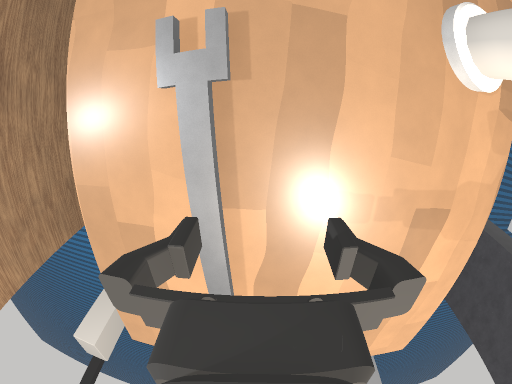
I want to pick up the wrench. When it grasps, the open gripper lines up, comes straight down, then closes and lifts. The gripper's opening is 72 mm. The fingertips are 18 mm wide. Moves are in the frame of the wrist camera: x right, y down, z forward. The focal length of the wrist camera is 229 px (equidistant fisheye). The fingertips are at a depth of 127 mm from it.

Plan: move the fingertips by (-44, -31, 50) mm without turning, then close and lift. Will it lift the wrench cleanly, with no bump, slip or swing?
Yes.

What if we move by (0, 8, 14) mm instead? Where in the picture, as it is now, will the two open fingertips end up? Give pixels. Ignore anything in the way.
(205, 241) and (318, 242)

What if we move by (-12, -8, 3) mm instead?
(182, 218) and (305, 220)

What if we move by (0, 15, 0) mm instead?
(201, 257) and (324, 258)

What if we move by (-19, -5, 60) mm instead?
(195, 214) and (281, 215)

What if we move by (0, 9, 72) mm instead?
(219, 228) and (301, 229)

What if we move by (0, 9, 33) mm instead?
(211, 237) and (311, 238)
